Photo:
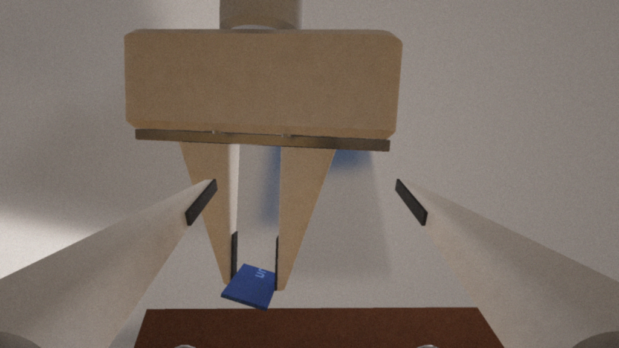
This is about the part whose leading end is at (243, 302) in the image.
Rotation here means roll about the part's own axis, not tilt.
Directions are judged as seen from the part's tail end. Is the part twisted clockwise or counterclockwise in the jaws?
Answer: counterclockwise
